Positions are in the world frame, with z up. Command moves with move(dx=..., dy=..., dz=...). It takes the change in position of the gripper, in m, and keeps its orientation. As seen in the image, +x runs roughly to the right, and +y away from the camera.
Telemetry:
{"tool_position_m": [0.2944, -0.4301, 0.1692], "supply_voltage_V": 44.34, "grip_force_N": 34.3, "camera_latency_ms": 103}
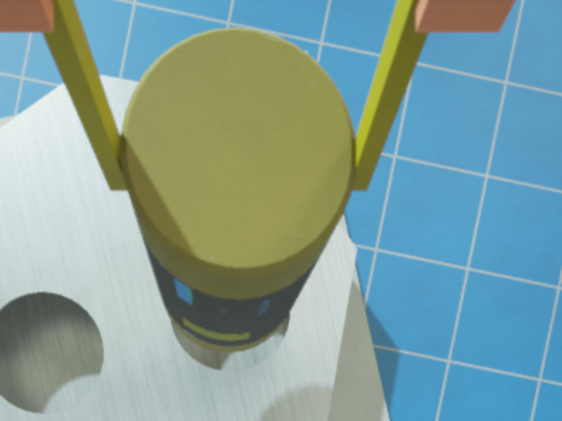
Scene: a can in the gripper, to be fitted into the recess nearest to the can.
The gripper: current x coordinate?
0.2944 m
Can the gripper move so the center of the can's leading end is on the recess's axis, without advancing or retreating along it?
move(dx=0.0006, dy=0.0011, dz=0.0000)
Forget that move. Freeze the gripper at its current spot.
move(dx=0.0000, dy=0.0000, dz=0.0000)
